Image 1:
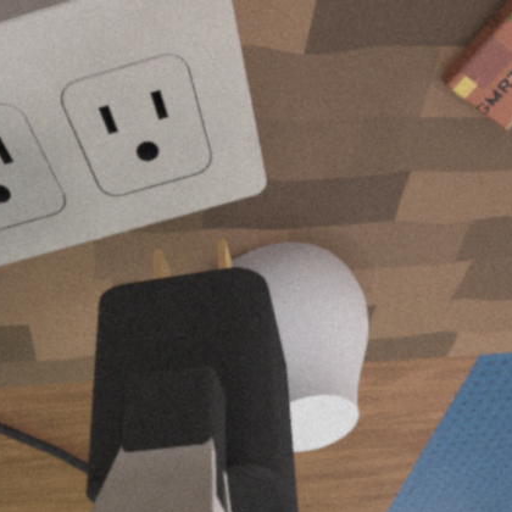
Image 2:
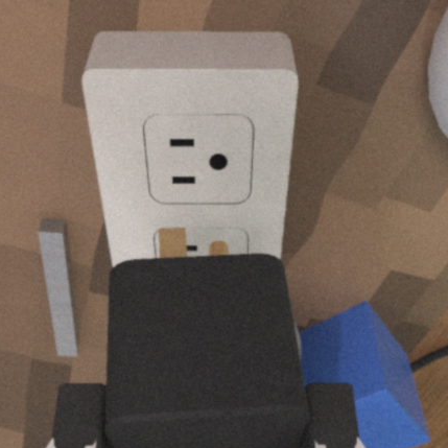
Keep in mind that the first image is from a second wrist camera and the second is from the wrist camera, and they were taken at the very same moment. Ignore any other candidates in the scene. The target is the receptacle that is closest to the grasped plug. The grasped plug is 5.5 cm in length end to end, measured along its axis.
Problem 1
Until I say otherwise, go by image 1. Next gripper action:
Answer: Tilt the grasped plug's rear end 8° to the right and 5° toward the viewer, pivoting on its leading end. Move the grasped plug 7.5 mm to the left and 1.3 mm away from the viewer. Then guide it straight in.
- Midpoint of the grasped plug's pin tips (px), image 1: x=199, y=270
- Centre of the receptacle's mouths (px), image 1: x=140, y=131
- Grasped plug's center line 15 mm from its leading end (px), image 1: x=199, y=330
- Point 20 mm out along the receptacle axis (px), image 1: x=148, y=183
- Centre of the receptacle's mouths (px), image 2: x=199, y=161
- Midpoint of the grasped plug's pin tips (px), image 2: x=194, y=247
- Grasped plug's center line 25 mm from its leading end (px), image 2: x=200, y=329
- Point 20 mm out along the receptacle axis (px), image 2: x=198, y=199
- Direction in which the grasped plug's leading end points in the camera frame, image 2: [-0.08, -0.85, 0.52]
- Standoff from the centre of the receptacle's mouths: 51.4 mm
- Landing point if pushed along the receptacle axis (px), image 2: x=197, y=138
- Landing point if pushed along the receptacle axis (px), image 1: x=170, y=121

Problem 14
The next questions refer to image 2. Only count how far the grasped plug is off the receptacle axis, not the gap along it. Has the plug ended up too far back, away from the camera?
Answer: No

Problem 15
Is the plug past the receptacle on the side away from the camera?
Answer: No
